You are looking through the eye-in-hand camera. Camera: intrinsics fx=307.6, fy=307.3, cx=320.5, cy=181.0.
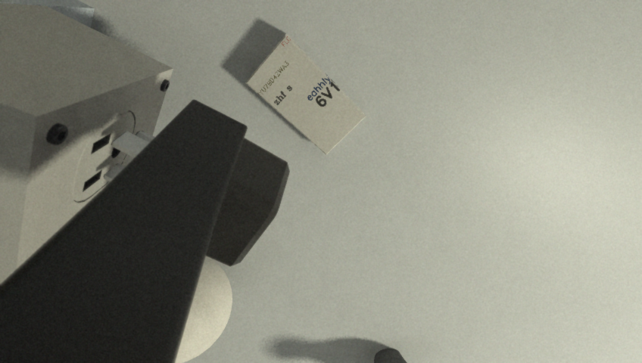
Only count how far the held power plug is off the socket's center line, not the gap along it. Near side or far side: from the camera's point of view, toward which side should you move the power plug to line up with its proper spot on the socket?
Far side
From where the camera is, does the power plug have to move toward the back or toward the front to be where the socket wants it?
back
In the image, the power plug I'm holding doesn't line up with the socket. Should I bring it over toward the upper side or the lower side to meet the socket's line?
lower
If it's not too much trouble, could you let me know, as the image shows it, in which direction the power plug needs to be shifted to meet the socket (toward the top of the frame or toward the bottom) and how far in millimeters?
Toward the bottom of the frame, 4.6 mm
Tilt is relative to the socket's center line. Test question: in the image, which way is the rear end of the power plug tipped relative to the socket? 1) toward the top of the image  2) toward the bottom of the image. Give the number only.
2
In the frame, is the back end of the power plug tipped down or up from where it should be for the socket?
down
